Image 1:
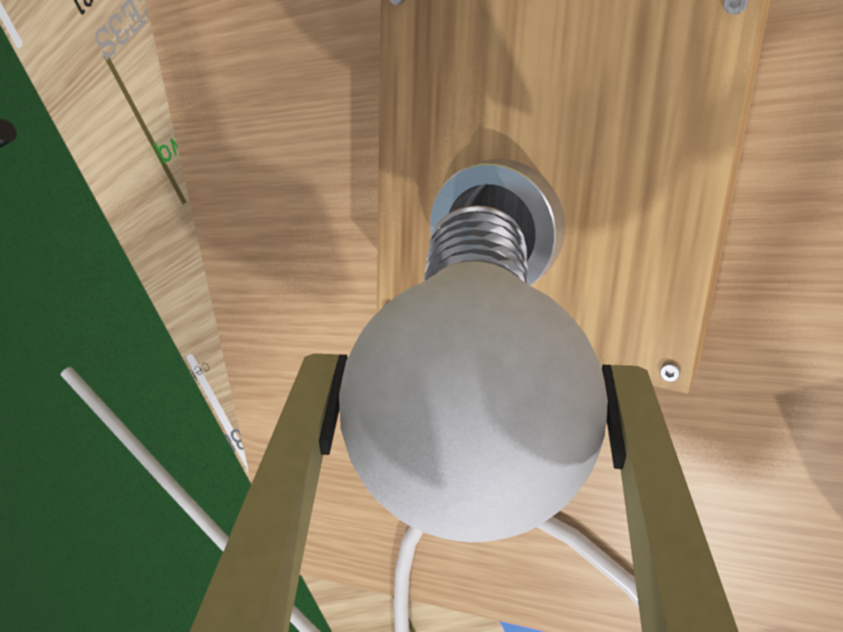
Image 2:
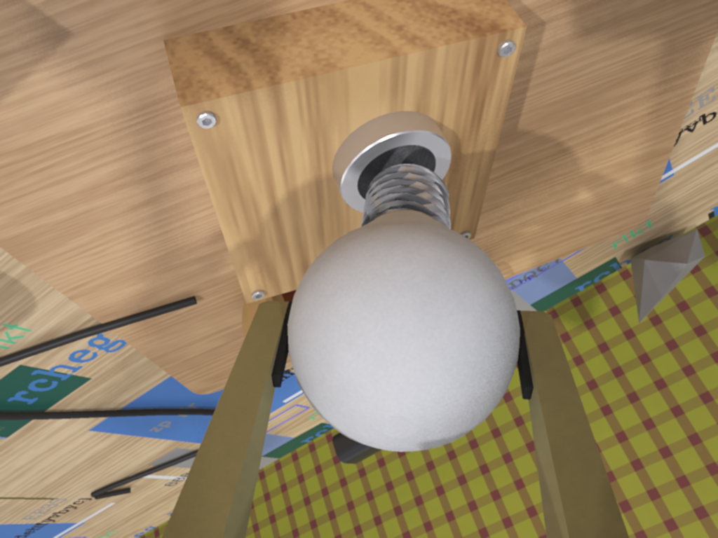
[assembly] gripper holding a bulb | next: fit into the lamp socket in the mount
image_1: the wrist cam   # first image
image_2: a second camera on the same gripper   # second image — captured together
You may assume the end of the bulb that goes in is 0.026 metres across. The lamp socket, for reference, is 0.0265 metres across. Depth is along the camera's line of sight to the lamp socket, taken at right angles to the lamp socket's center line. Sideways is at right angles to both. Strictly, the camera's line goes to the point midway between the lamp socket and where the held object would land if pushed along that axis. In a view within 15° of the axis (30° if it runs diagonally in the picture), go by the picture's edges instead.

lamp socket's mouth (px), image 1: (489, 231)
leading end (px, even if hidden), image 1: (477, 244)
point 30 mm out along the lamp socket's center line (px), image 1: (443, 259)
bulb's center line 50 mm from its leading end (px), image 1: (472, 376)
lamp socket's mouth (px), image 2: (397, 175)
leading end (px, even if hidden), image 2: (406, 198)
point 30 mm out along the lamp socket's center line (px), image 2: (432, 249)
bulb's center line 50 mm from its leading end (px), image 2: (403, 309)
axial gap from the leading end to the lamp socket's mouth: 0.0103 m
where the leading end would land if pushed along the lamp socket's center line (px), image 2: (395, 173)
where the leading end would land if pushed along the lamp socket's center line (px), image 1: (491, 236)
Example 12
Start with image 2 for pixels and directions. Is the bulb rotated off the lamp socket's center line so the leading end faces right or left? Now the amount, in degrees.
right, 15°
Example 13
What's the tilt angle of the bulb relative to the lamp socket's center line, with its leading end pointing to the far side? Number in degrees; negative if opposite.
+25
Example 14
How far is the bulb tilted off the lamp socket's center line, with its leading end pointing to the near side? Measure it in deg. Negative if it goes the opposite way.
-25
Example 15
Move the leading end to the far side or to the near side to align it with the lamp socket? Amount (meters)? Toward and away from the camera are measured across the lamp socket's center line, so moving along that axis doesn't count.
far side, 0.0012 m
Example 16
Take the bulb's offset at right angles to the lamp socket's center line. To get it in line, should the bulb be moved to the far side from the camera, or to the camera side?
To the far side from the camera, 1.2 mm.
